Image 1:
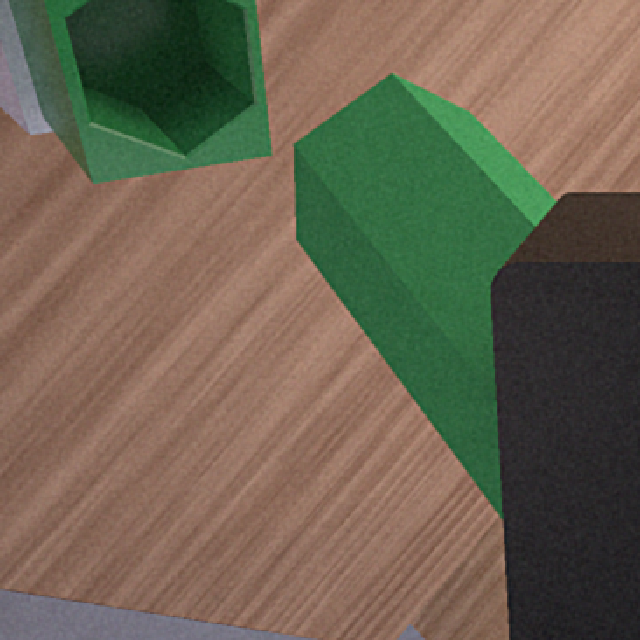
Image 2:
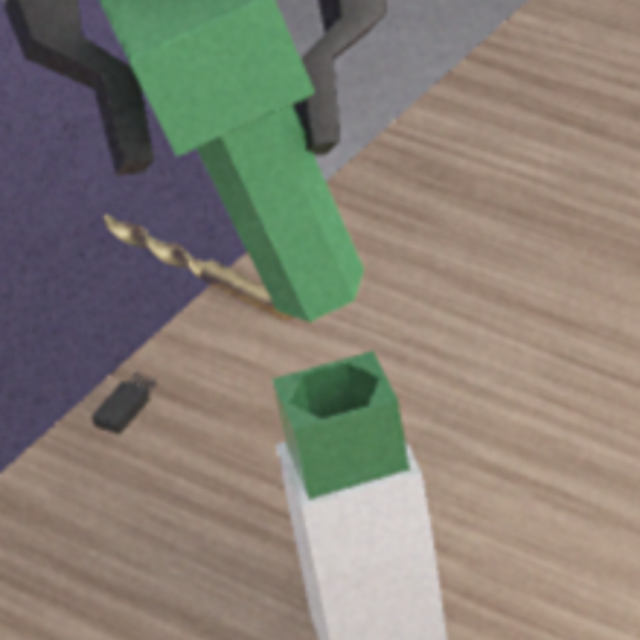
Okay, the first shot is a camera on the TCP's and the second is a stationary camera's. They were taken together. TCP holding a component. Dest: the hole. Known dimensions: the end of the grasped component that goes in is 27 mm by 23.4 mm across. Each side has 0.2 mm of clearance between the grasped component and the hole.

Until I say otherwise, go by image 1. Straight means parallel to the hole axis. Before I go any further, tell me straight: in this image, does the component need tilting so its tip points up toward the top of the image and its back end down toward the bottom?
No
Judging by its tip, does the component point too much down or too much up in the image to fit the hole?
up
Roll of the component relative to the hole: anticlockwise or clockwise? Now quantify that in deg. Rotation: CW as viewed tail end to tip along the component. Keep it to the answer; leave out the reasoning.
Anticlockwise, 2°
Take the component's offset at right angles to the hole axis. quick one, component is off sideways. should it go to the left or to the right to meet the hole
to the left
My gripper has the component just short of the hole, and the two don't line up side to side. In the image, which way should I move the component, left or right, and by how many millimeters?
Left, 10.4 mm
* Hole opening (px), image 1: [169, 66]
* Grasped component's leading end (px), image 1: [383, 174]
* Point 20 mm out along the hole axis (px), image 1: [225, 117]
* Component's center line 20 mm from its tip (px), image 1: [471, 278]
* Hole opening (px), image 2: [334, 389]
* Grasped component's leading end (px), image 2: [320, 290]
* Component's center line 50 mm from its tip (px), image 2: [254, 148]
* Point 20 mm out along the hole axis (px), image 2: [323, 335]
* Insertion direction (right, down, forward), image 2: [0.05, 0.80, 0.60]
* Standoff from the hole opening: 42.6 mm
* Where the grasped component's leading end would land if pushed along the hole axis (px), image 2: [343, 409]
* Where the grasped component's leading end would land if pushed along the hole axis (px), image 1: [241, 60]
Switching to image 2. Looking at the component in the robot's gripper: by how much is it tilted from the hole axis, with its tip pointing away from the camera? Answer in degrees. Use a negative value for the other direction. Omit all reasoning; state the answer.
2
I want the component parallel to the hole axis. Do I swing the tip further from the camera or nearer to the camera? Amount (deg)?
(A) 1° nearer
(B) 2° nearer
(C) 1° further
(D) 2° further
B
